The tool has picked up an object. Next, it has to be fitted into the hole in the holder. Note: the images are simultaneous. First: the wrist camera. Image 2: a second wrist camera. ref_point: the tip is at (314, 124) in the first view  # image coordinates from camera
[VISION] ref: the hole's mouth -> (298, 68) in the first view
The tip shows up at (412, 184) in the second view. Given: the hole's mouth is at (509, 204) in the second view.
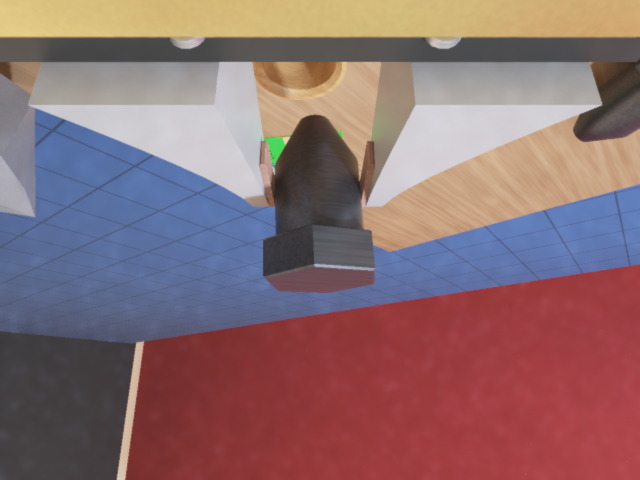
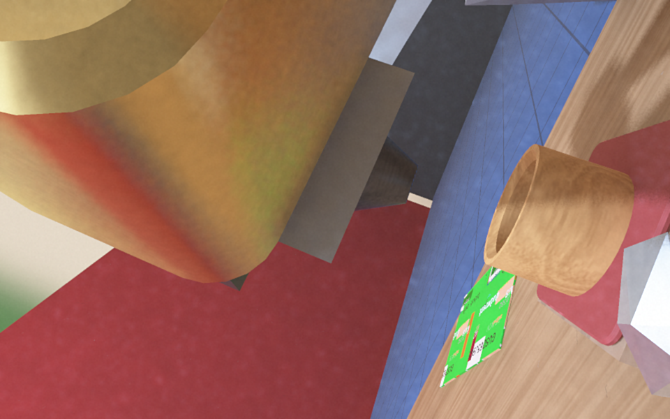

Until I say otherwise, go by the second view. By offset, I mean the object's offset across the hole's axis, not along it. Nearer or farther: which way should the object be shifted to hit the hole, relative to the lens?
Farther
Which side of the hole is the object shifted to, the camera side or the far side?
The camera side, 4 mm.
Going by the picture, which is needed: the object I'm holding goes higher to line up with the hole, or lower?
higher
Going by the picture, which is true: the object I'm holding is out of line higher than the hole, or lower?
lower
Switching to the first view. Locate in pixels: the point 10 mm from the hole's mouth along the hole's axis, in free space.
(298, 92)
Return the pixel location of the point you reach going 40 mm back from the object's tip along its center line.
(320, 249)
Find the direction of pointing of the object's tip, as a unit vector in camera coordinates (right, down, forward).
[-0.05, -0.94, 0.32]
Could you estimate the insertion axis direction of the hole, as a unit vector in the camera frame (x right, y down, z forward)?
[-0.01, -0.93, 0.36]
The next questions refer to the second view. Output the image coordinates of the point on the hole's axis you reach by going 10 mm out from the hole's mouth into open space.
(470, 190)
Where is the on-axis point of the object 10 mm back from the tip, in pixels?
(373, 172)
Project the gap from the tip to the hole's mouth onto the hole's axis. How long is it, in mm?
24 mm
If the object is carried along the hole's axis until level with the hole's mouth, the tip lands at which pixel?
(507, 218)
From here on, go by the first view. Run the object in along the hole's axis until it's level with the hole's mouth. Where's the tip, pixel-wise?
(313, 63)
